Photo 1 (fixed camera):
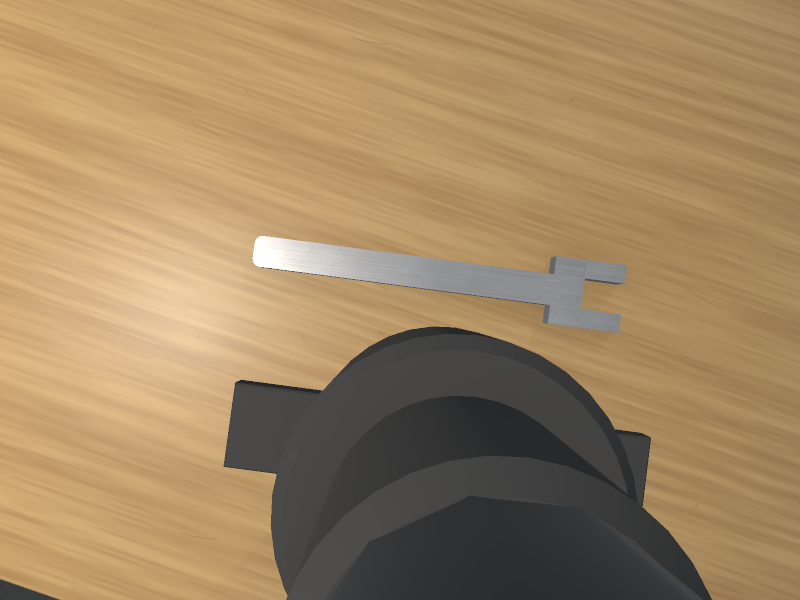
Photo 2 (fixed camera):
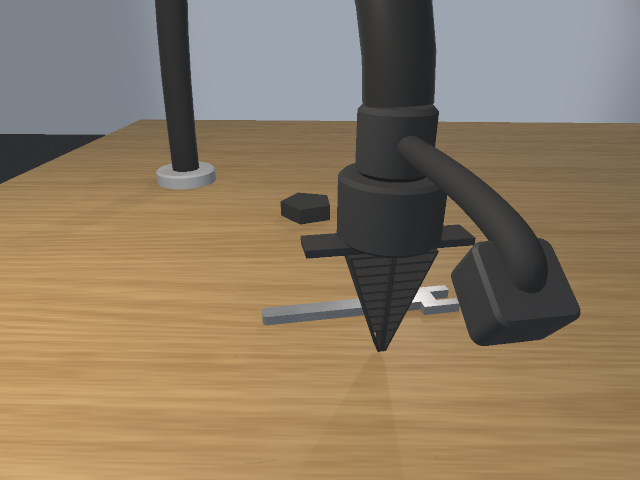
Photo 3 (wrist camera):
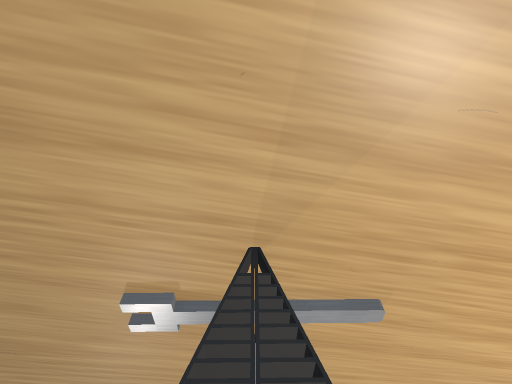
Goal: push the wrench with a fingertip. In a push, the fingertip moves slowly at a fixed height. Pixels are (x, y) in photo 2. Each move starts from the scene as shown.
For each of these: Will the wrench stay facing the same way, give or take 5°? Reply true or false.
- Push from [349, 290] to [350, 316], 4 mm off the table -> false
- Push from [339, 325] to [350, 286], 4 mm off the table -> false
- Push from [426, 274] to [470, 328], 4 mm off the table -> false
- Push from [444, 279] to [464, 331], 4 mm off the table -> false
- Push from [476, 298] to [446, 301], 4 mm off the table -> true
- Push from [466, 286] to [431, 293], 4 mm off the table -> true
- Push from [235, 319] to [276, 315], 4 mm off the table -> true
